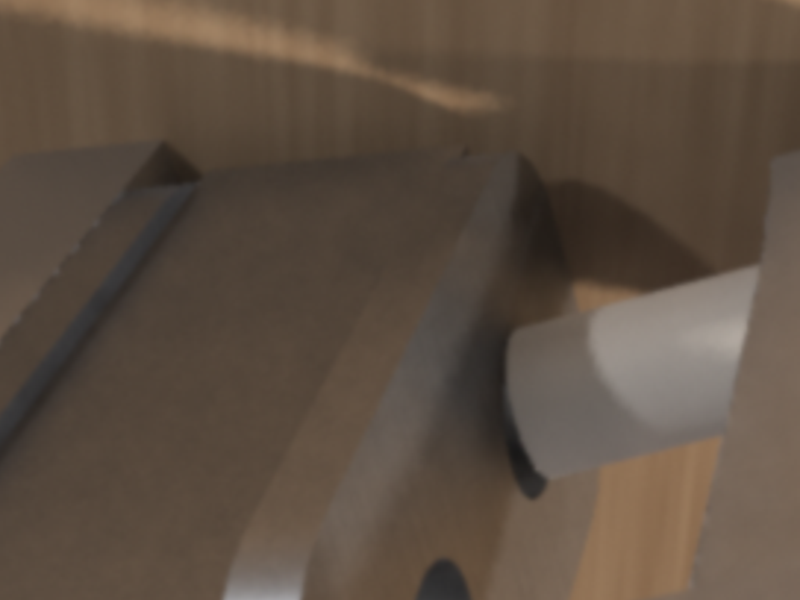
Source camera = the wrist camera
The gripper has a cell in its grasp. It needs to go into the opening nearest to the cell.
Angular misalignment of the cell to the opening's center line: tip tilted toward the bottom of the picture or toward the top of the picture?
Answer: down
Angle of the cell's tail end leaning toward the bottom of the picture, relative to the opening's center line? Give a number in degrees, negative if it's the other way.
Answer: -9.8
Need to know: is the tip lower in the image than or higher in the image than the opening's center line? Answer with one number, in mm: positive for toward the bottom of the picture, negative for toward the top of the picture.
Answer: -1
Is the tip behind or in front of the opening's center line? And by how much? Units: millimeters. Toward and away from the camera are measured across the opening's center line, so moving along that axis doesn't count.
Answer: in front, 3 mm
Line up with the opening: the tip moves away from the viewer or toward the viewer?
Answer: away
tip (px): (532, 404)
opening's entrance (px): (530, 418)
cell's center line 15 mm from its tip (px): (683, 364)
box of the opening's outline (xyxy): [504, 338, 555, 499]
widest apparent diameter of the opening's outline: 162 px
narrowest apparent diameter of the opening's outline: 51 px
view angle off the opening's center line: 71.5°
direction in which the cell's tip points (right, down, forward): [-0.95, 0.27, 0.13]
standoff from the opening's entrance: 1 mm
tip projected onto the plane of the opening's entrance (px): (520, 405)
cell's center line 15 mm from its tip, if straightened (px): (687, 392)
